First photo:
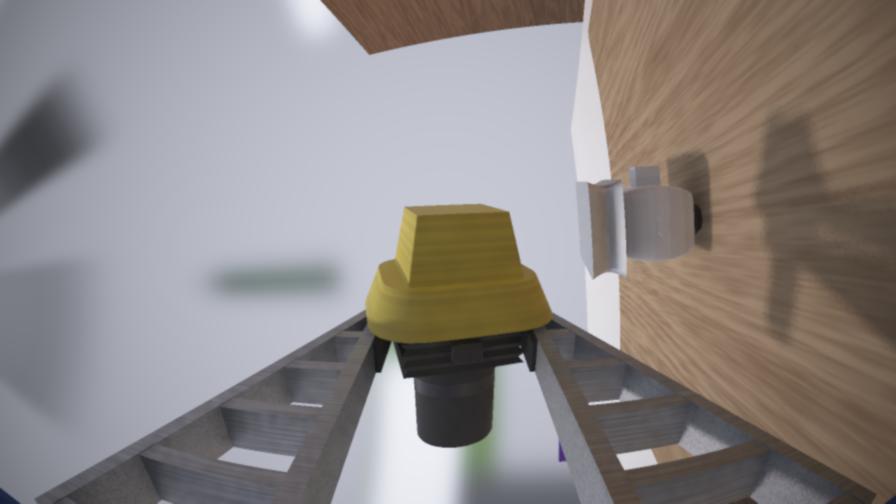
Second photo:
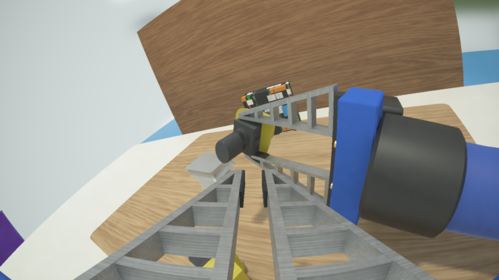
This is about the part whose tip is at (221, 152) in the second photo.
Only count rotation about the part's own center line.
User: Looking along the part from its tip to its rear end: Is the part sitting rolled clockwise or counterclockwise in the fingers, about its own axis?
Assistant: clockwise
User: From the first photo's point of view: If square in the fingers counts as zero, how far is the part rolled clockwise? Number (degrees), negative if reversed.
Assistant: -15
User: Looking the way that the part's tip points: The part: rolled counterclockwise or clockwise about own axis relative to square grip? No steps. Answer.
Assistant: counterclockwise
